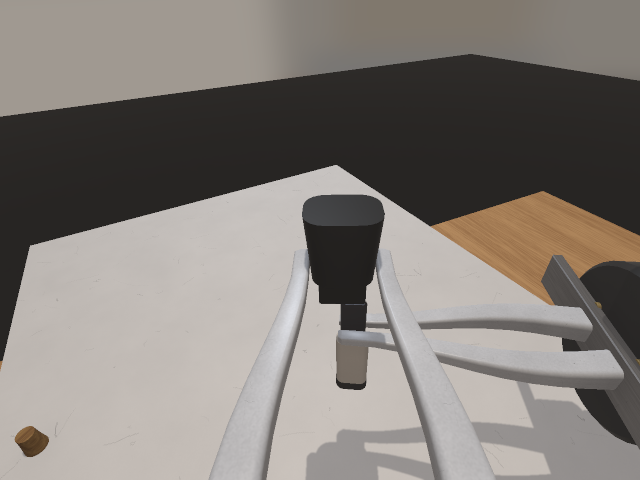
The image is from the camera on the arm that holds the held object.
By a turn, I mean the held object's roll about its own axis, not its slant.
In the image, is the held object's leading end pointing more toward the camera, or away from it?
away
